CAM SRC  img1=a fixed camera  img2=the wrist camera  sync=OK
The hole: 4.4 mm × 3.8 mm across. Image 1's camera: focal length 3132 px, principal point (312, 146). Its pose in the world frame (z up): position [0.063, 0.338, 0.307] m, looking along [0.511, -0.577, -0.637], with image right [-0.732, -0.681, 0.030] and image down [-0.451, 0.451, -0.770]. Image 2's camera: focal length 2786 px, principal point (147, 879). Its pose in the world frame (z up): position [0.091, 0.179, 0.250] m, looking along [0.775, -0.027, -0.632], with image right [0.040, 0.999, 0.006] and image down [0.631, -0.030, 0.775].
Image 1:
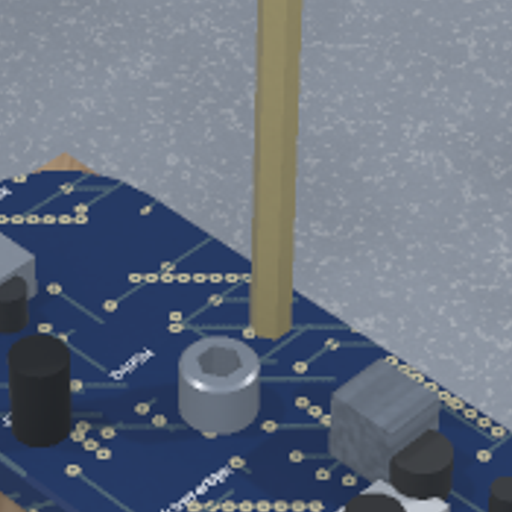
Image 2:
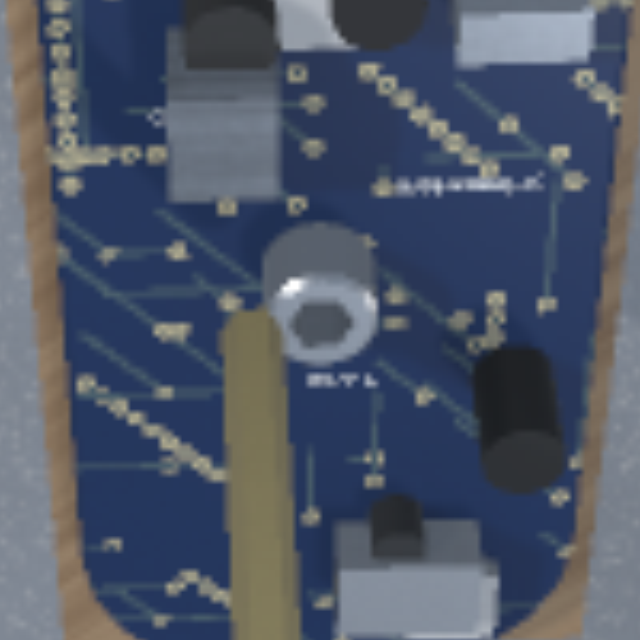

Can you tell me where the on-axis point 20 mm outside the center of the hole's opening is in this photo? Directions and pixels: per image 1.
(222, 194)
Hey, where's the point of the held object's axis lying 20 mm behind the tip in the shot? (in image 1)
(275, 159)
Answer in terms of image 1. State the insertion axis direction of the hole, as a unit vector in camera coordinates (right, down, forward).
[-0.03, 0.77, 0.64]
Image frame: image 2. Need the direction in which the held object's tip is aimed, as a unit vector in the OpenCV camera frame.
[-0.01, -0.78, 0.63]
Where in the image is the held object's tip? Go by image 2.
(252, 327)
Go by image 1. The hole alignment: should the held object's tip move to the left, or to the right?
Left
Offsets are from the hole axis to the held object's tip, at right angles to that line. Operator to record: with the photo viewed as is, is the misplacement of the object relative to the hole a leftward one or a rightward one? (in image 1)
Rightward
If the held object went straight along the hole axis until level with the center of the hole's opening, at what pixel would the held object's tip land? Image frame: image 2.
(250, 301)
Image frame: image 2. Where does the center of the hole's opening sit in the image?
(321, 324)
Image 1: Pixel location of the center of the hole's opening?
(219, 361)
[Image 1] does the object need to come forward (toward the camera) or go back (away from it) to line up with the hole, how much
forward, 1.9 mm
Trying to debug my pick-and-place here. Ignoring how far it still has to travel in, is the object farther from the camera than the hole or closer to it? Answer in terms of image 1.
Farther
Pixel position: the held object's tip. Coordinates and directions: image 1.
(270, 327)
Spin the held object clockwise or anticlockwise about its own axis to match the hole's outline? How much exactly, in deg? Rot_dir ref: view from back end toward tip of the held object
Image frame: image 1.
1° anticlockwise
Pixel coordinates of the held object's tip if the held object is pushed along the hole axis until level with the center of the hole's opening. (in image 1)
(269, 348)
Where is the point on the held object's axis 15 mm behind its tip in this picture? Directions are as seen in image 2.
(259, 488)
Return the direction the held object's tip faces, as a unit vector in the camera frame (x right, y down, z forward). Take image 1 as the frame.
[-0.03, 0.77, 0.64]
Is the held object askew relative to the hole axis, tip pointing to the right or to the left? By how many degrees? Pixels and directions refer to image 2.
0°
